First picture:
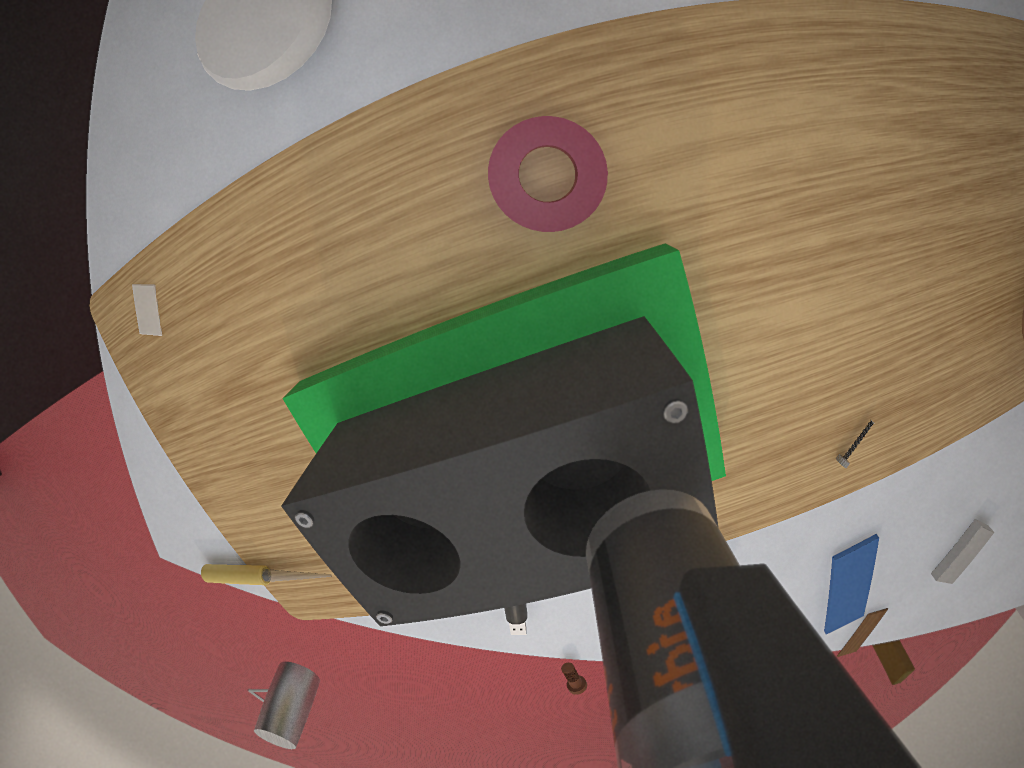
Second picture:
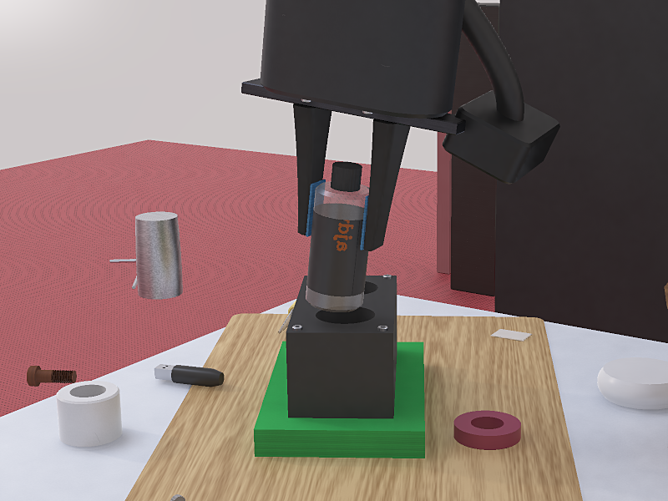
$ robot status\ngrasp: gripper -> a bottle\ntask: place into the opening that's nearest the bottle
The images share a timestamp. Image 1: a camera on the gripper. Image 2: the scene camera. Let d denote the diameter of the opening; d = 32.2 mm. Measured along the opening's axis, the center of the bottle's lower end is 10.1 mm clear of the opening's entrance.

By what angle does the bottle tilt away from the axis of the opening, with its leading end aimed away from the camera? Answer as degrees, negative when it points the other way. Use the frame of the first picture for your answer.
7

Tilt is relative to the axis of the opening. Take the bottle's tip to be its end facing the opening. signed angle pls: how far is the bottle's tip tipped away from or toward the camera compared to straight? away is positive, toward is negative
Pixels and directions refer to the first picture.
+7°

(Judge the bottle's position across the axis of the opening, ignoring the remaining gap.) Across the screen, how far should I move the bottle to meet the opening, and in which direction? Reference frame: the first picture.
13 mm to the left

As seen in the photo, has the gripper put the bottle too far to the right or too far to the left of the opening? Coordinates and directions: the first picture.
It has put it too far to the right.

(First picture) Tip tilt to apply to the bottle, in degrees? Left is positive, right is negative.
-3°

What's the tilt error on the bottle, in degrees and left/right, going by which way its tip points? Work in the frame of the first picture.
3° left

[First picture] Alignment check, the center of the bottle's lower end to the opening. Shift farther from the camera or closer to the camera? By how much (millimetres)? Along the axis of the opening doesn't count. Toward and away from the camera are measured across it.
4 mm closer

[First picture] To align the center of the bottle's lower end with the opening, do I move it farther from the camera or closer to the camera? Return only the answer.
closer

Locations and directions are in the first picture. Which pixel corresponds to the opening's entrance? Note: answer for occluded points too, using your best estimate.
[589, 512]

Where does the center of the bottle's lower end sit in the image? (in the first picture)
[649, 540]

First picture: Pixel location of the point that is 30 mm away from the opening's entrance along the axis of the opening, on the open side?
[602, 608]

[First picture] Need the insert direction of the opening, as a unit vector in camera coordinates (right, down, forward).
[0.05, -0.43, 0.90]

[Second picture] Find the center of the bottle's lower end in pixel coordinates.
[333, 303]

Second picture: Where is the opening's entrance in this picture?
[345, 314]

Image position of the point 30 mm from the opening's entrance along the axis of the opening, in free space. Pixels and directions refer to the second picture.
[344, 261]

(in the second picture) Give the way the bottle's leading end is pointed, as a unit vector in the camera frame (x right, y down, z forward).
[-0.09, 0.95, 0.30]

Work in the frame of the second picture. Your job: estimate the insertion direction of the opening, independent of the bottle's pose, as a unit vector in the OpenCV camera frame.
[0.02, 0.97, 0.25]

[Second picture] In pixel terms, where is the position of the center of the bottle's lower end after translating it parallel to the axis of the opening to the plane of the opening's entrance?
[334, 321]

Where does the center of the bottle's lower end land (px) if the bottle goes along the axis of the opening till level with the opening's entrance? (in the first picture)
[641, 512]

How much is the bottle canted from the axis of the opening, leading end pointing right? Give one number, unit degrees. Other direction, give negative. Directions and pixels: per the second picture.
-6

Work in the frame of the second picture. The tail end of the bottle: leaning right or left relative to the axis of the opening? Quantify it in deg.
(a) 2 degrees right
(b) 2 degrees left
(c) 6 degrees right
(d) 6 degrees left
c
